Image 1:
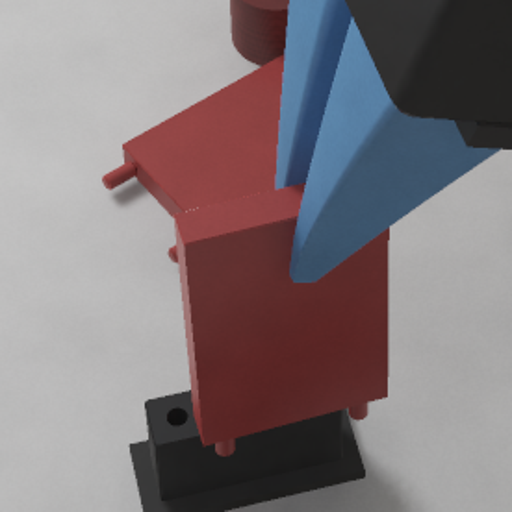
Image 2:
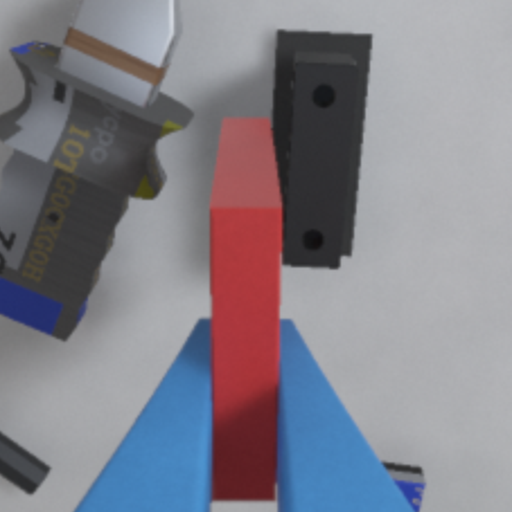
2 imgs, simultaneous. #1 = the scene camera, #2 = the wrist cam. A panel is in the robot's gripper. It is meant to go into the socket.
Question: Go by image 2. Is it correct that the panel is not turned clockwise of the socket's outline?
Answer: Yes

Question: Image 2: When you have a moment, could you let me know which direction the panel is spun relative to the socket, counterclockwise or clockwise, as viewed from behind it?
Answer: Counterclockwise

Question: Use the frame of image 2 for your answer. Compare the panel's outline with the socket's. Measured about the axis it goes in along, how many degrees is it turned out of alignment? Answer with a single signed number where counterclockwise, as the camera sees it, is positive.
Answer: +2 degrees

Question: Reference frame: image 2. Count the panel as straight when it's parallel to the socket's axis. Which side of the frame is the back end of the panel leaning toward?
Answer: Right

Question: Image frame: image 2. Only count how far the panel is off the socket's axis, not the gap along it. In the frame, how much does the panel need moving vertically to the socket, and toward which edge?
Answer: 7.6 mm, toward the top edge

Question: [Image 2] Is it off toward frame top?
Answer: No

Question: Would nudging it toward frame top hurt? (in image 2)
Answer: No

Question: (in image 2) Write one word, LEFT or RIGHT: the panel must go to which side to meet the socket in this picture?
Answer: RIGHT

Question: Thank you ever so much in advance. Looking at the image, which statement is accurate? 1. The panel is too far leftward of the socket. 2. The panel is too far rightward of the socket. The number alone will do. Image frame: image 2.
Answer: 1

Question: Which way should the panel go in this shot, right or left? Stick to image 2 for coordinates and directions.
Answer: It should go right.
